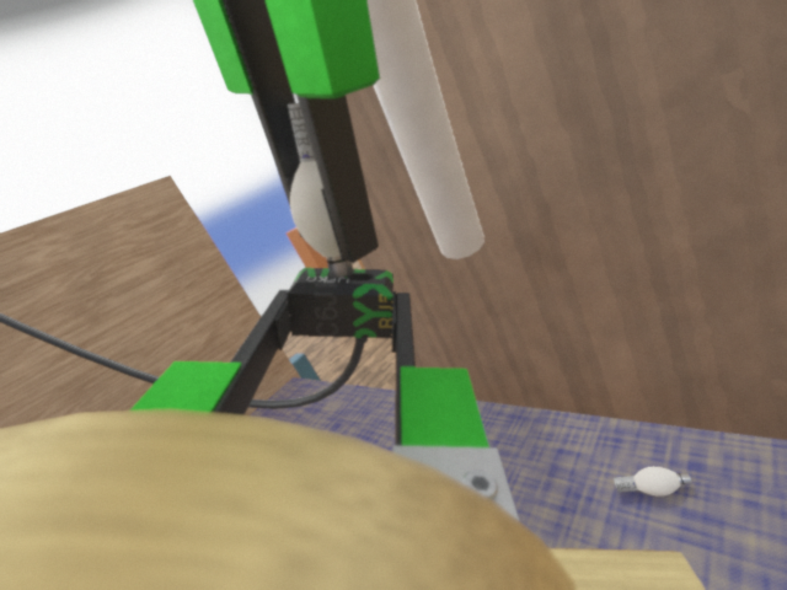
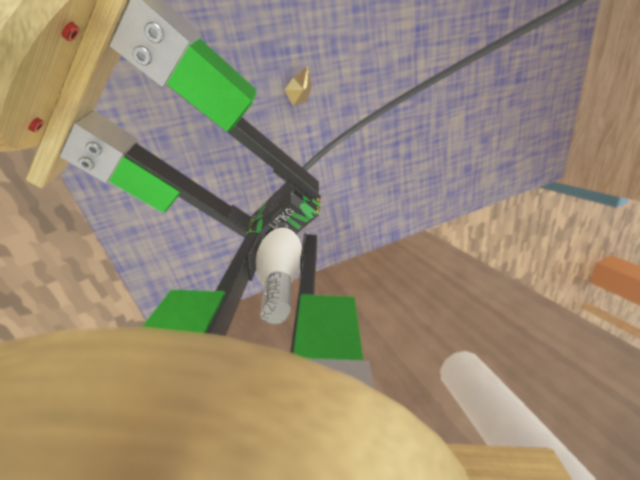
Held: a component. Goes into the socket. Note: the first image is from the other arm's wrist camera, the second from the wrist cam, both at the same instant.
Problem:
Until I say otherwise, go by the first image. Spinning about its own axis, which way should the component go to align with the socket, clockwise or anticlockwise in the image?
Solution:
It should go clockwise.
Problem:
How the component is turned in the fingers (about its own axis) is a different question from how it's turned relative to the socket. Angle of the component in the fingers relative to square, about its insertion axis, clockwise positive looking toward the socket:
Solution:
+25.3°
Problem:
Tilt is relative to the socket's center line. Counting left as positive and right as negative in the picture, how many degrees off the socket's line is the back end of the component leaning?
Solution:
8.4°
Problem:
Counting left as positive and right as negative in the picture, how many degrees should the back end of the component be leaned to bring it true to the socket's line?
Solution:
-8.4°
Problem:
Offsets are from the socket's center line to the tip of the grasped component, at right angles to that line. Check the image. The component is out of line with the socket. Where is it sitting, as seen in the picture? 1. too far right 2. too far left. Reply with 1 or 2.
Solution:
2
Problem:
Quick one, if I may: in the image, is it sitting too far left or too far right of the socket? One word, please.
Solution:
left
